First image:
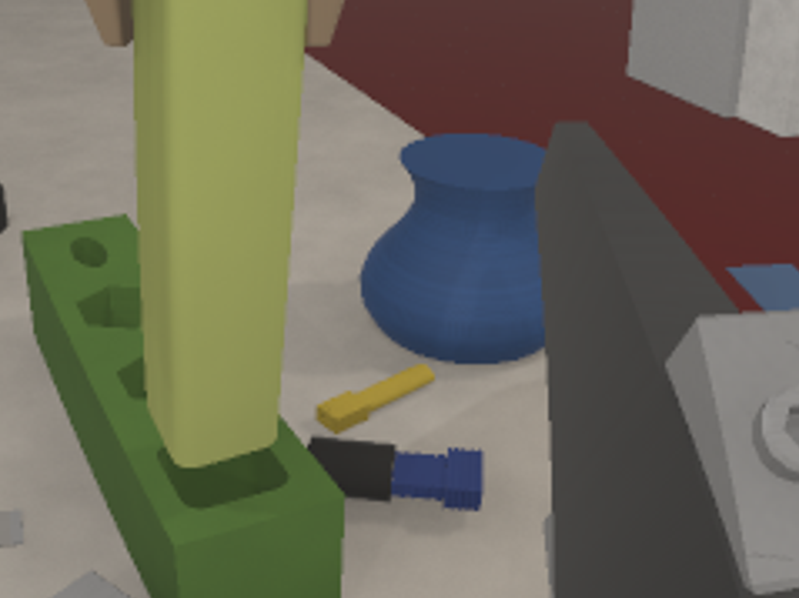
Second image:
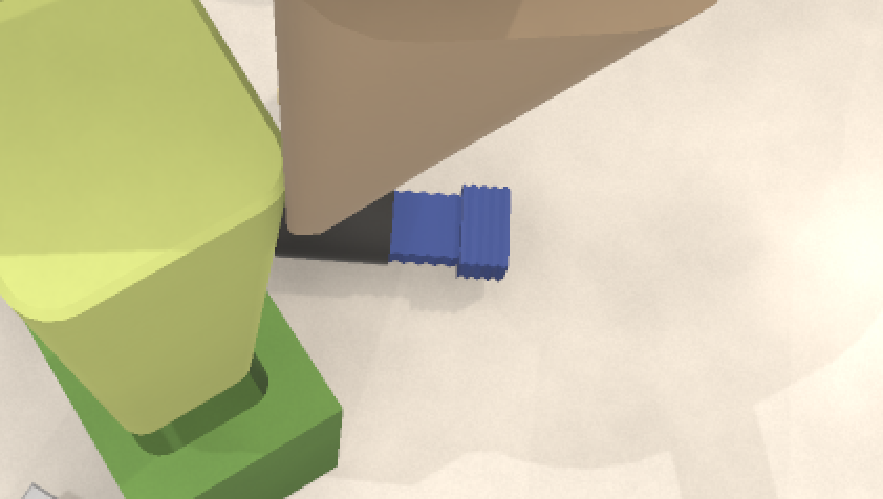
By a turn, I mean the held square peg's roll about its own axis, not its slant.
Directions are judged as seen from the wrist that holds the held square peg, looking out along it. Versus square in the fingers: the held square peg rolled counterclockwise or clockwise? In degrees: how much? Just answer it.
28° counterclockwise
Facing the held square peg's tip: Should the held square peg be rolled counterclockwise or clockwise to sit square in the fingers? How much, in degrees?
28° counterclockwise
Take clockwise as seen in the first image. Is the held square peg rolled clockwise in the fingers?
no
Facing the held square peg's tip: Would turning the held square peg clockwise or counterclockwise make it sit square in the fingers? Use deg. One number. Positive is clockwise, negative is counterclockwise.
-28
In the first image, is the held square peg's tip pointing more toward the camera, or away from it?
away
